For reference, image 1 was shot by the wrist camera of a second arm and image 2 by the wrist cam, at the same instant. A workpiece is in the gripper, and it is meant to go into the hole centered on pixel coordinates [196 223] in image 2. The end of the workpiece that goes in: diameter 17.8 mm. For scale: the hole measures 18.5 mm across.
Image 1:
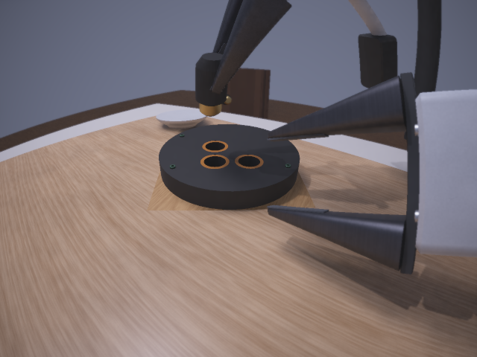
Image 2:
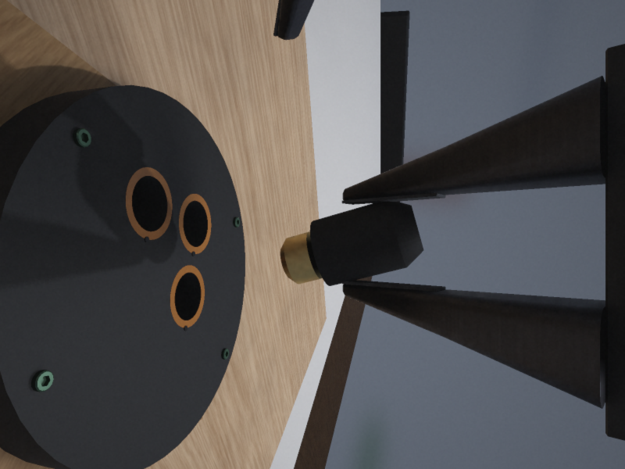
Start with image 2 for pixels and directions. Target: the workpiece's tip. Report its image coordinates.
(287, 262)
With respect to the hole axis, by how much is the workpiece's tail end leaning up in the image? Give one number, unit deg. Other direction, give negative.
15
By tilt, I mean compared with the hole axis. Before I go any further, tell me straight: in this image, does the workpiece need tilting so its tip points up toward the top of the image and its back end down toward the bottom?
Yes
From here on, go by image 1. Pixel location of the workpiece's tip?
(210, 112)
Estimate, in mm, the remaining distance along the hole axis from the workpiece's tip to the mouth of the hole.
38 mm
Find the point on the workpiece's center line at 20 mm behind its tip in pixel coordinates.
(211, 90)
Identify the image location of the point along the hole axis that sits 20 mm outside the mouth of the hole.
(214, 139)
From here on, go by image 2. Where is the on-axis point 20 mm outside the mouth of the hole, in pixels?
(242, 223)
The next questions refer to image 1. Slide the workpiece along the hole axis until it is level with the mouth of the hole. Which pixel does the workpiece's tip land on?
(210, 153)
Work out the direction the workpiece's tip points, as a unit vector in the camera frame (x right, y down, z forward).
[-0.11, 0.68, 0.72]
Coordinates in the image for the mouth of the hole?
(214, 161)
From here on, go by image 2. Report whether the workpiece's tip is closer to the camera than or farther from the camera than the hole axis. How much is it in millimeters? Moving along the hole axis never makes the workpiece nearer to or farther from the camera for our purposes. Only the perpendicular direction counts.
1 mm farther
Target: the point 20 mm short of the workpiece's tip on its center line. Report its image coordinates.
(337, 249)
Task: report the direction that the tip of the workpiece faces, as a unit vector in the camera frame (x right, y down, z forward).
[-0.93, 0.26, 0.26]
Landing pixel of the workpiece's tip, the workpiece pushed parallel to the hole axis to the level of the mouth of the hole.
(197, 261)
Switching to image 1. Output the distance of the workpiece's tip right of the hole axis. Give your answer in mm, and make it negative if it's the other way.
-3
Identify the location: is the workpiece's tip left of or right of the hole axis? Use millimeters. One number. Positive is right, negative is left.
-3
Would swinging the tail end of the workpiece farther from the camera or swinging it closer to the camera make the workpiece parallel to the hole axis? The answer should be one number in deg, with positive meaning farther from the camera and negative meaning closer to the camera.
15
